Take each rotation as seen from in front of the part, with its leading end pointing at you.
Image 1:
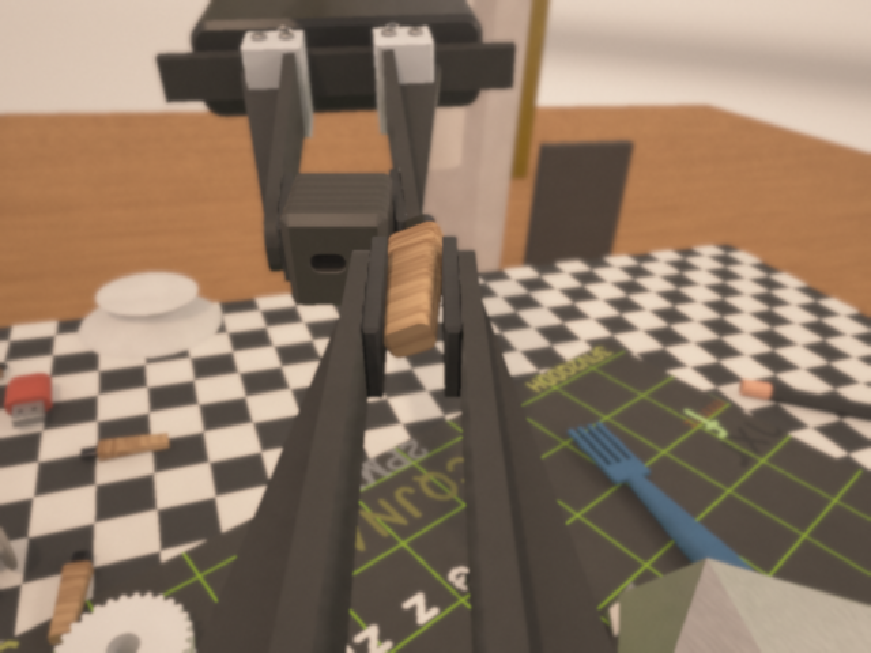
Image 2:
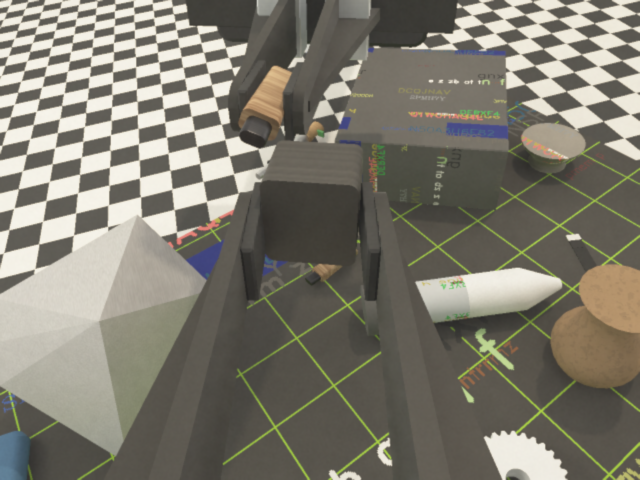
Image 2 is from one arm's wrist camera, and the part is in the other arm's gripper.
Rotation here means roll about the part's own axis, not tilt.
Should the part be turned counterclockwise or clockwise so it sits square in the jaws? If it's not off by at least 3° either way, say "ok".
Counterclockwise
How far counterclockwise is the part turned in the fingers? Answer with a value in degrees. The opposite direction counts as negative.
-22
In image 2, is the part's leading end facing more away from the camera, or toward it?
Toward
